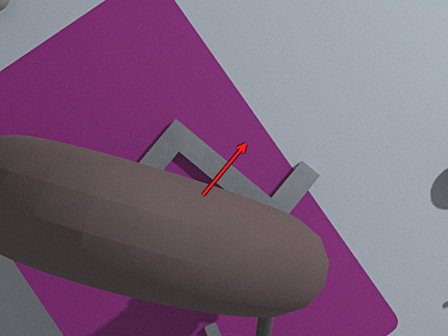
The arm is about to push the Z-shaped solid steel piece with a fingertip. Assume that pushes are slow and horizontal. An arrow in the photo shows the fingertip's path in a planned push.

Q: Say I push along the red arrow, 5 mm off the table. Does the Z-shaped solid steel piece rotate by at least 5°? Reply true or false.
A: true
